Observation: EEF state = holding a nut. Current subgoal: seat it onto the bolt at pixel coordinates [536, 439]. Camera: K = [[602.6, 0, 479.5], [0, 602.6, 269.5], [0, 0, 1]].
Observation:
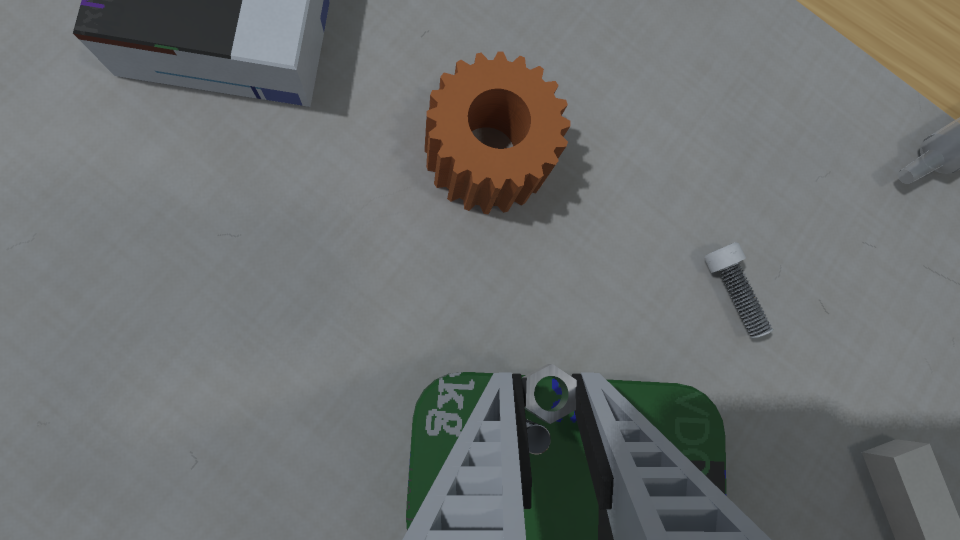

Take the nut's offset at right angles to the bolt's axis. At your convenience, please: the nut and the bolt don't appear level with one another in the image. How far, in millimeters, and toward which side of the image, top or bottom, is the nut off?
Toward the top, 9 mm
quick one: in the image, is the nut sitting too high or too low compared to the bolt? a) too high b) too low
a
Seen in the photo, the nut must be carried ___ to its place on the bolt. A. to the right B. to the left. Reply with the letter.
B
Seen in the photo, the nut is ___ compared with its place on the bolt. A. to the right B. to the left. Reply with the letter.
A
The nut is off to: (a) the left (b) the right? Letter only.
b
